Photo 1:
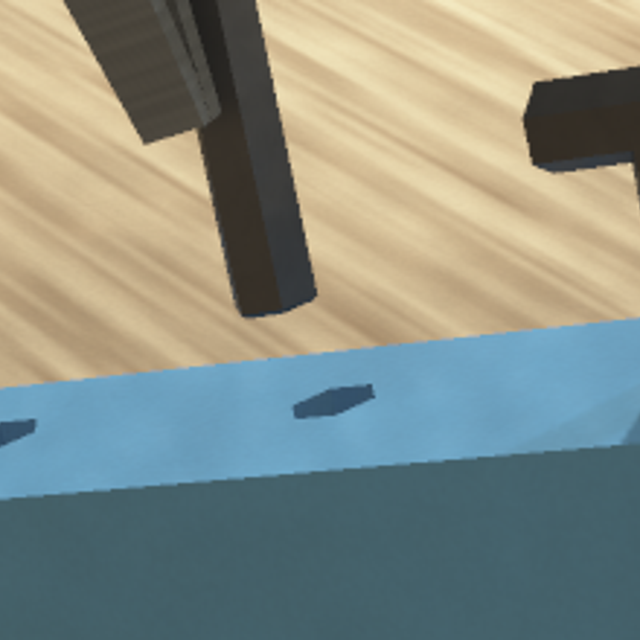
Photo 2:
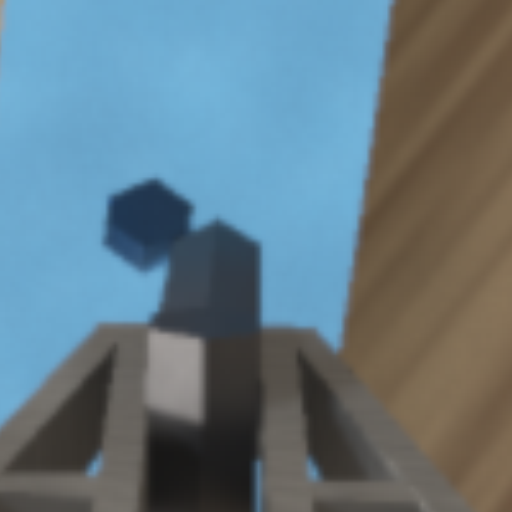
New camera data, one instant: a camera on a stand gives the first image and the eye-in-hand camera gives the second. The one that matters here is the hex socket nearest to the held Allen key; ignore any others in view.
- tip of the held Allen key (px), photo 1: (277, 306)
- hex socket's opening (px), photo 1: (333, 401)
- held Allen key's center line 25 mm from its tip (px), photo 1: (217, 27)
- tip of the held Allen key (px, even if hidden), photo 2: (216, 266)
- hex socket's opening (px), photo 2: (149, 226)
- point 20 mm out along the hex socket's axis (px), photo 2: (145, 285)
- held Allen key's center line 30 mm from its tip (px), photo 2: (205, 375)
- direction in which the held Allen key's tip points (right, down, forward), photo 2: [0.04, -0.30, 0.95]
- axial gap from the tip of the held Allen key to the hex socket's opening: 11.3 mm
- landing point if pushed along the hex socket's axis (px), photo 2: (213, 234)
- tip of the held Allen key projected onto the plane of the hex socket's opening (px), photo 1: (306, 425)
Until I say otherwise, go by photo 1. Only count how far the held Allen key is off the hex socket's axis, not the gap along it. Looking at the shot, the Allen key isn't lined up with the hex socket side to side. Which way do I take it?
Right
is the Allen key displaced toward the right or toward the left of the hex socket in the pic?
toward the left
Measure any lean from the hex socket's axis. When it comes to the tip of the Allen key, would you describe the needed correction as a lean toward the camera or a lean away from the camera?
Away
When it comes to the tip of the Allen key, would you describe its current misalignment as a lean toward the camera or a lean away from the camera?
Toward
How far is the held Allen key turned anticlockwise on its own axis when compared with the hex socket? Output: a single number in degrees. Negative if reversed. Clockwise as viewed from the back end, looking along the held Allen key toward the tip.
6.1
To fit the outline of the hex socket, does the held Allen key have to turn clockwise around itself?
yes
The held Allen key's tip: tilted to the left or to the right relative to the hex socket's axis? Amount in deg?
left, 1.5°
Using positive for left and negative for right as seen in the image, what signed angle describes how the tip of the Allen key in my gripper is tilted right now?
1.5°
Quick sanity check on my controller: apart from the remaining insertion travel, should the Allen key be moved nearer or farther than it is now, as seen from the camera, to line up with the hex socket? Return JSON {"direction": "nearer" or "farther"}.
{"direction": "farther"}
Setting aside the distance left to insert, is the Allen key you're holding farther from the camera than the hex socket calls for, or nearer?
Nearer
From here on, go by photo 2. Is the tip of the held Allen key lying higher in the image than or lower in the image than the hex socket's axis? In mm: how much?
lower, 0.7 mm
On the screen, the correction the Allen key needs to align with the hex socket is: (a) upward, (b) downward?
(a) upward
